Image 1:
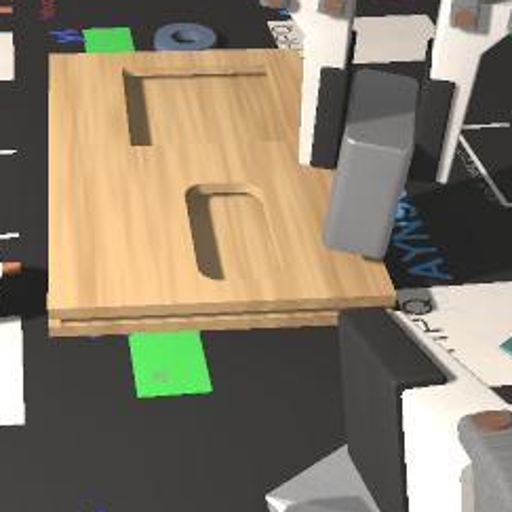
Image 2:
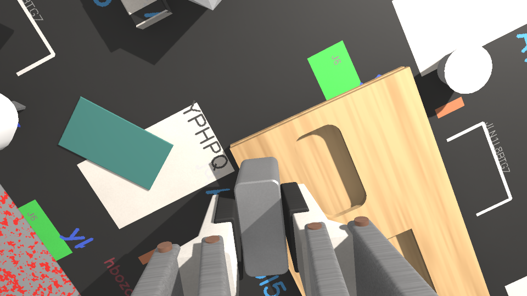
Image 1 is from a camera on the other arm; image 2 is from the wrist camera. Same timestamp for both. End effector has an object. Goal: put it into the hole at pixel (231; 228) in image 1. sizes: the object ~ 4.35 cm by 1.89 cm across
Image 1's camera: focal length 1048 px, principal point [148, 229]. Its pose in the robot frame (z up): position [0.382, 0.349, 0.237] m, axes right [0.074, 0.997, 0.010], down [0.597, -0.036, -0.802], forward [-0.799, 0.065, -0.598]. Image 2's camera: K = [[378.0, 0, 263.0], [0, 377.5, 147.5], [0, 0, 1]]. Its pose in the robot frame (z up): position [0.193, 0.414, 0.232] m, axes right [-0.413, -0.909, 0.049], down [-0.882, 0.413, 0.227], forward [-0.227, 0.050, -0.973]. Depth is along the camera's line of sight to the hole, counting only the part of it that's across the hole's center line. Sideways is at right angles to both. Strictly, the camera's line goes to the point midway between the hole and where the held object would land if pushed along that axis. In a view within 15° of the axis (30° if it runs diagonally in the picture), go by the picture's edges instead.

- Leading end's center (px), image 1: [358, 212]
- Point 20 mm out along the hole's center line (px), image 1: [235, 175]
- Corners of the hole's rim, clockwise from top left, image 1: [182, 184], [260, 181], [287, 278], [199, 281]
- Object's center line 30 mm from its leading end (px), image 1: [378, 129]
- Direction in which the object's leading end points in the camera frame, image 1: [-0.07, 0.79, 0.61]
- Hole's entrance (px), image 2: [331, 172]
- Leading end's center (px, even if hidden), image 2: [263, 198]
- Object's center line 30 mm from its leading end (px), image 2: [262, 222]
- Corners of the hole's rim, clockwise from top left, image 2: [290, 140], [336, 120], [370, 202], [326, 221]
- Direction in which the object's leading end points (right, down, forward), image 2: [0.02, -0.23, 0.97]
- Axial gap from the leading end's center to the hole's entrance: 8.7 mm
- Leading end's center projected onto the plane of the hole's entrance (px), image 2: [262, 192]
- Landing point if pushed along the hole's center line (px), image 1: [354, 234]
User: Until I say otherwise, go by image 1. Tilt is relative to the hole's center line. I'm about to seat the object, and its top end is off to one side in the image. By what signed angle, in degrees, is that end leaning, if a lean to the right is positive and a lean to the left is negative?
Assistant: 4°
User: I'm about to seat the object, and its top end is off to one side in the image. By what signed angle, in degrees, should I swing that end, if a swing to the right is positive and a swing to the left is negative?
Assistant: -4°
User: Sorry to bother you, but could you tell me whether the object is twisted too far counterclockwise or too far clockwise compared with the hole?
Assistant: Clockwise
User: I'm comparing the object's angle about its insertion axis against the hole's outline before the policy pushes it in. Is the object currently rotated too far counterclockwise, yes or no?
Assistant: No.
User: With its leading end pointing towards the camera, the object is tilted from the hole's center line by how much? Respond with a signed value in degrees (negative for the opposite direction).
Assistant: 0
